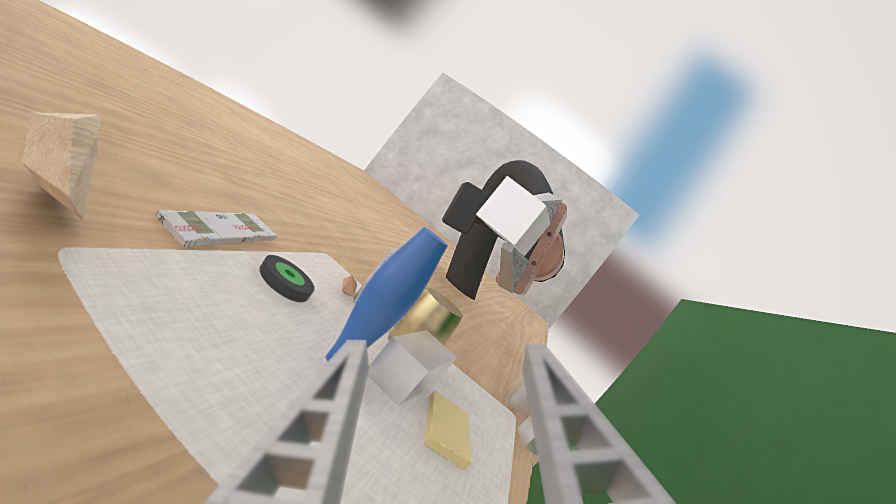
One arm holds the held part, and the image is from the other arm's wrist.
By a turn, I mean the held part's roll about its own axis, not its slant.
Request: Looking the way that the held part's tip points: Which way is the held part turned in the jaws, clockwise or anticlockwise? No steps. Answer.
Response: Anticlockwise
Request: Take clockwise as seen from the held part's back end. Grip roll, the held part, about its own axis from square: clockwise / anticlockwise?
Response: Anticlockwise
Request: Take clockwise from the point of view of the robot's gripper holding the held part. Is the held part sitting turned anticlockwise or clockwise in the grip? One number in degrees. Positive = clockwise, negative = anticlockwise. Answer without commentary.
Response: -11
